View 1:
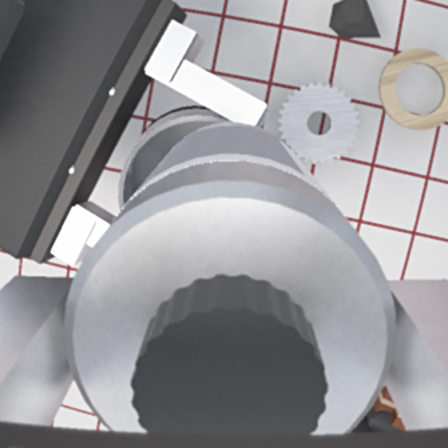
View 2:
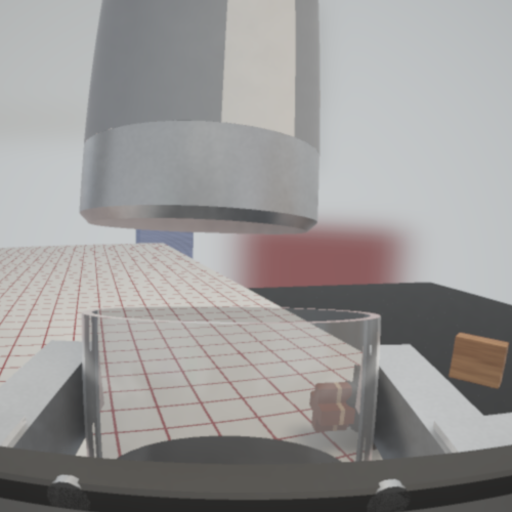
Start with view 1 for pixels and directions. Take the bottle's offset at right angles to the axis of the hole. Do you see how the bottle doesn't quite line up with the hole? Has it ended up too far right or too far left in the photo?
It's ended up too far right.
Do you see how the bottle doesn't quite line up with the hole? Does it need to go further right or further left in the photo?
It needs to go further left.
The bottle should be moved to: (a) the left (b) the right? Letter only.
a
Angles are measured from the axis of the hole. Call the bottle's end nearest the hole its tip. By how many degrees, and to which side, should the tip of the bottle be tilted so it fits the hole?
5° to the left
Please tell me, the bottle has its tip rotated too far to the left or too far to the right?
Too far to the right.
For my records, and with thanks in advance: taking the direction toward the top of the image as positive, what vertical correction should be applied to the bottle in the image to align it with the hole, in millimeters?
-2.9 mm
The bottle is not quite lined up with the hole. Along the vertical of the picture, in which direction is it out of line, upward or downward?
Upward
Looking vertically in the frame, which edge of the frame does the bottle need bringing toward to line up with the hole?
The bottom edge
